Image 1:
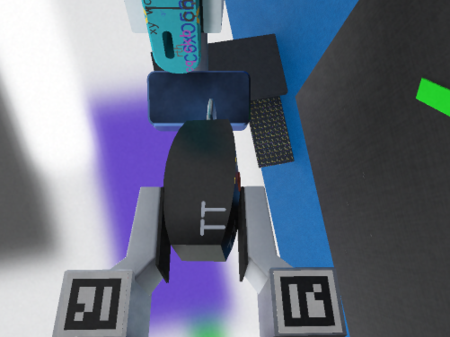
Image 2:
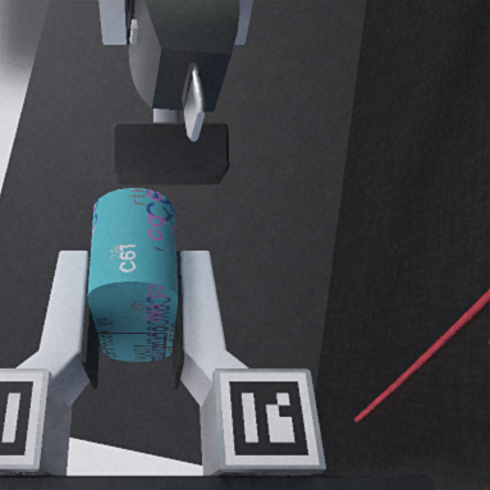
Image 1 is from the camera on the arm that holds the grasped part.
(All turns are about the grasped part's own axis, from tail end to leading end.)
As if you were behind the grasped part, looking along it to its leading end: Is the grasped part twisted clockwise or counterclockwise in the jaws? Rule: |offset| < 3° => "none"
counterclockwise

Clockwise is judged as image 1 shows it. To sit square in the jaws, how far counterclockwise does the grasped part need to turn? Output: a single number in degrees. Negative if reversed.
-7

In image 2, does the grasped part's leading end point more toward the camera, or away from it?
toward

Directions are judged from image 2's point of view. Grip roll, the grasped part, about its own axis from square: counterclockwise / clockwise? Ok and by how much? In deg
7° clockwise

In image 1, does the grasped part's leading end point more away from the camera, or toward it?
away

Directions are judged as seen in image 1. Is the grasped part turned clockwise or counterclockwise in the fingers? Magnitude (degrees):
7° counterclockwise
